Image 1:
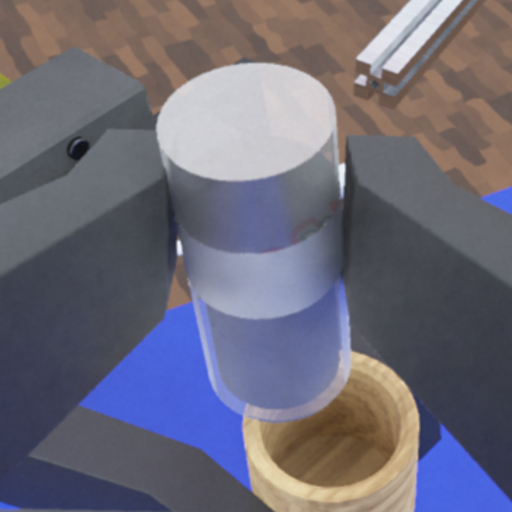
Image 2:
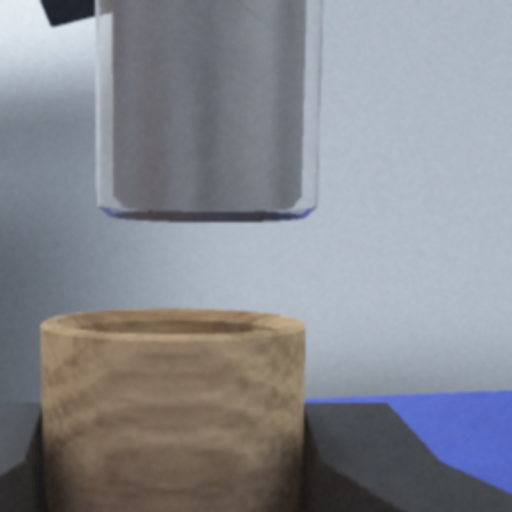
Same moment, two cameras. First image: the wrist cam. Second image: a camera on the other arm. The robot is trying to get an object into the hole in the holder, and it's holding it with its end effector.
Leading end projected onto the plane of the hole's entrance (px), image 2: [206, 328]
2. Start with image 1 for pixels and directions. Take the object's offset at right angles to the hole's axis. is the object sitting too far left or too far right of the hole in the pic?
too far left
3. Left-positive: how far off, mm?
7 mm
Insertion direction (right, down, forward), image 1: [0.07, 0.70, 0.71]
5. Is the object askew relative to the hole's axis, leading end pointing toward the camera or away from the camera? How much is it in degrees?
Toward, 1 deg
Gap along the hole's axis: 10 mm
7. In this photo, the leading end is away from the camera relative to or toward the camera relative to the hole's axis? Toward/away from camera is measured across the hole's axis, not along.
Away
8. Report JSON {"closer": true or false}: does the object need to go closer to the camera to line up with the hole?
{"closer": true}
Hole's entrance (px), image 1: [330, 419]
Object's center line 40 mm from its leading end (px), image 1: [251, 161]
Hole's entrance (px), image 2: [173, 321]
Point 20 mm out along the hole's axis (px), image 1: [326, 338]
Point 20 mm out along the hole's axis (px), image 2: [173, 113]
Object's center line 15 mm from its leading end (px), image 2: [208, 47]
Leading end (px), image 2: [207, 215]
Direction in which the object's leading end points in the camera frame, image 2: [0.00, 0.97, 0.23]
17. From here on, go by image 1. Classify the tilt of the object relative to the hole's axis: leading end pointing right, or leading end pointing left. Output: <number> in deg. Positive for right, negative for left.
+1
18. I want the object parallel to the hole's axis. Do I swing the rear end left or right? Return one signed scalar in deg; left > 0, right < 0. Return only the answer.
-1
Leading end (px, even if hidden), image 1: [280, 365]
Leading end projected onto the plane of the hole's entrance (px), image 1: [284, 406]
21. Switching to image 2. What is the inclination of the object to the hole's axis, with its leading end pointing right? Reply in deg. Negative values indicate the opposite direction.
0
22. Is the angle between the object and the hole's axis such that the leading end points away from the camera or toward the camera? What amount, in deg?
Away, 2 deg
